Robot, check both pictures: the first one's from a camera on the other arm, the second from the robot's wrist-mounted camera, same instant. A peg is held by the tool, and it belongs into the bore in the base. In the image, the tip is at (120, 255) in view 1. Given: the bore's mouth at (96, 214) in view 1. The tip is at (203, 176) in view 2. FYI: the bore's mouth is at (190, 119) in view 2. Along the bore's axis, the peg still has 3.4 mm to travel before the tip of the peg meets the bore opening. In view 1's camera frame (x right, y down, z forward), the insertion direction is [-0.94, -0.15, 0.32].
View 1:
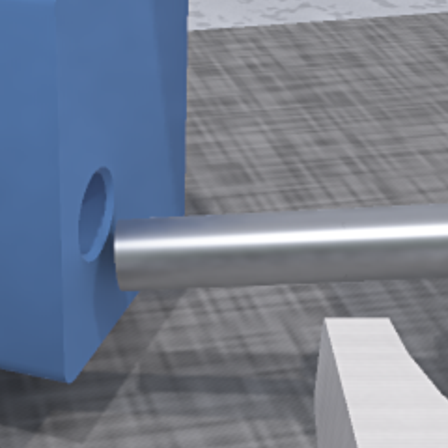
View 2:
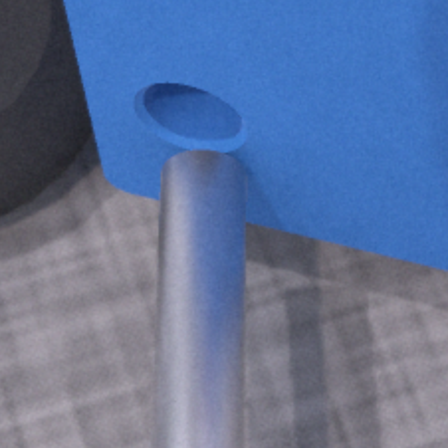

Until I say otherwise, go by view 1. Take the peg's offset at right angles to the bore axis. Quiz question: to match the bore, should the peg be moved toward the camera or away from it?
Toward it

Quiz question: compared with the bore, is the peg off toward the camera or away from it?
Away from it

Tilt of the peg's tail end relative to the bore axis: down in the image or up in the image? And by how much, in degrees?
Up, 12.6 degrees

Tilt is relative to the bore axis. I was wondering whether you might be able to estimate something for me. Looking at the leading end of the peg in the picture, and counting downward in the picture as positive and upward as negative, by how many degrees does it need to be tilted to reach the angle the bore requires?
-12.6°

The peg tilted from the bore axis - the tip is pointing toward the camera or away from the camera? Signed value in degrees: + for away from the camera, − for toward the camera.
-9.0

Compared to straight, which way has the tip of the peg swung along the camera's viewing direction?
Toward the camera
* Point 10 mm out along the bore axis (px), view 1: (151, 223)
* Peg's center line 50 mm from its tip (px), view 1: (412, 241)
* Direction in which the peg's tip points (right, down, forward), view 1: [-0.99, 0.05, 0.15]
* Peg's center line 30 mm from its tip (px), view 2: (199, 360)
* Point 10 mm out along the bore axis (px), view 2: (171, 181)
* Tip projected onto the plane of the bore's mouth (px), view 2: (209, 156)
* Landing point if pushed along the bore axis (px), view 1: (102, 252)

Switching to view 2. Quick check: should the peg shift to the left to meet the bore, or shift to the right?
It should shift to the left.

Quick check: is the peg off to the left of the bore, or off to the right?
It's off to the right.

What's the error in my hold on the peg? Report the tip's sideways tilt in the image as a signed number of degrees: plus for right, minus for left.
-12.5°

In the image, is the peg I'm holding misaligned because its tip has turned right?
No
